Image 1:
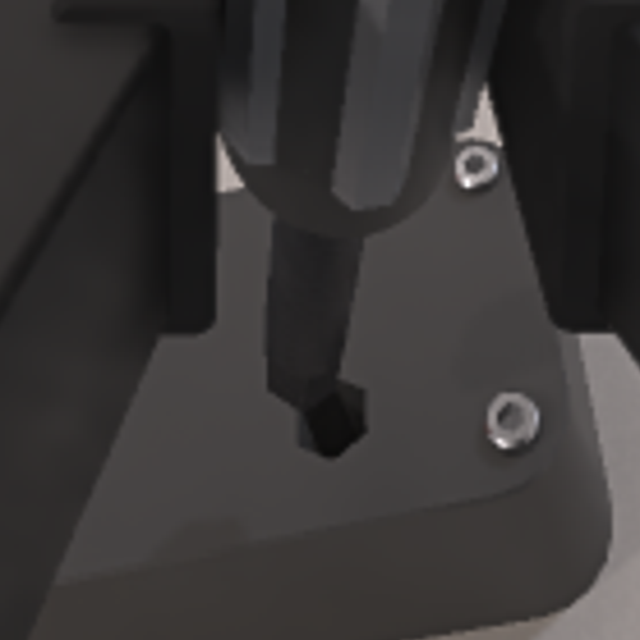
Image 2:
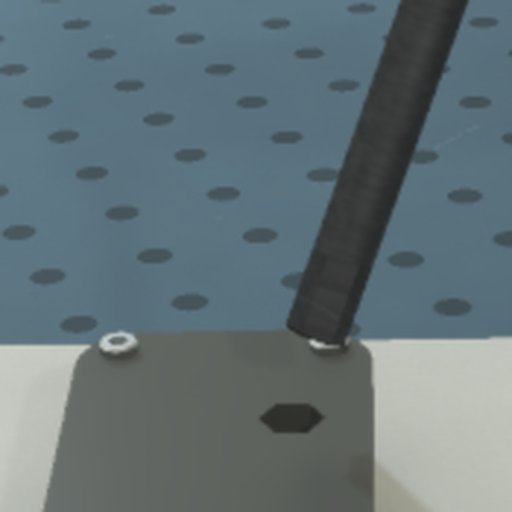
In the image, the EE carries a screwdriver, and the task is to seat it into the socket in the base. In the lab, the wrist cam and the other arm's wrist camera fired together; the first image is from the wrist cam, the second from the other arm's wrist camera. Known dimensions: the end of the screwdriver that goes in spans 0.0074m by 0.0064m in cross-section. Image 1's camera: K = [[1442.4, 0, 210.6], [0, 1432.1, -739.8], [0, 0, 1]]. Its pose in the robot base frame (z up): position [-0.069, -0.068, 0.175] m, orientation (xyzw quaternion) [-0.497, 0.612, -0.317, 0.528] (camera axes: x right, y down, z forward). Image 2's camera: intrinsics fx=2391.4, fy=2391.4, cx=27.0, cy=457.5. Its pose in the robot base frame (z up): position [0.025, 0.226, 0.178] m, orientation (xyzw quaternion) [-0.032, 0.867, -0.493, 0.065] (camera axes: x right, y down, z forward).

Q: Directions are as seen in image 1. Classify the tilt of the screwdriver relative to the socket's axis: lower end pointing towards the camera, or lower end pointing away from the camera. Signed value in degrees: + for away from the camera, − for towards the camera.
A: 27
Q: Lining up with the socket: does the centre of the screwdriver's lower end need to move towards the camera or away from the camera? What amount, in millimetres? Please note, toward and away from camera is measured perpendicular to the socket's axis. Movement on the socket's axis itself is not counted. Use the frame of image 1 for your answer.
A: away, 2.8 mm
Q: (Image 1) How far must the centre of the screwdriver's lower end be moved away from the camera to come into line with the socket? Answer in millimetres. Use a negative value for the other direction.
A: 2.8
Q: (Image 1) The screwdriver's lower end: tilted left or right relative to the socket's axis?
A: left
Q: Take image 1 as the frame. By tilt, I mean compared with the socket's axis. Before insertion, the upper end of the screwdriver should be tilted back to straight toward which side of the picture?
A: Left
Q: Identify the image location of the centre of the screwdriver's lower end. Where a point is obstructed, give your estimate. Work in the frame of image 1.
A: [300, 367]
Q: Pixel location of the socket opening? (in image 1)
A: [331, 417]
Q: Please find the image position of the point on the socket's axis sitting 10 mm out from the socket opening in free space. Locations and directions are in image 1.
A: [299, 342]
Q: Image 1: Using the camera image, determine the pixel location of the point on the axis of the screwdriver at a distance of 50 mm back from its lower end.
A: [331, 127]
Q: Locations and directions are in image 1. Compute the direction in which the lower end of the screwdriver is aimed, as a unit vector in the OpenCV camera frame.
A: [-0.01, 0.81, 0.59]
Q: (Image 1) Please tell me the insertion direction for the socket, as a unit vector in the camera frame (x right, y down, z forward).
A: [0.33, 0.91, 0.24]
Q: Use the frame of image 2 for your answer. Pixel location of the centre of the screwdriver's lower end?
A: [314, 337]
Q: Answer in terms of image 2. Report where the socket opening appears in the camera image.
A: [291, 417]
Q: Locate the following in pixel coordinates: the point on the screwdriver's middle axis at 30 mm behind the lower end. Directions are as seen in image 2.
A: [401, 93]
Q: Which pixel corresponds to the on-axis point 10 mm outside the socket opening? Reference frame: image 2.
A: [289, 344]
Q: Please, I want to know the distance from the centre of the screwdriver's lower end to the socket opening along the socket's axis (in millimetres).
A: 10.7 mm
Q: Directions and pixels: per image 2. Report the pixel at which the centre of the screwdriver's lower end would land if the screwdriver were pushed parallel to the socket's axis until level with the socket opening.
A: [315, 416]
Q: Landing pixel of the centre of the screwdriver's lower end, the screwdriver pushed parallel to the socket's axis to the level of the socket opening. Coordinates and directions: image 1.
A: [335, 447]
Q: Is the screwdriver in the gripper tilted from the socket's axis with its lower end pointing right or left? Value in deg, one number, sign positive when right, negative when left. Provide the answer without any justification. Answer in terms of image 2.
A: -21
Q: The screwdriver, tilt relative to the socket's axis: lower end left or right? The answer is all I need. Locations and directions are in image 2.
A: left
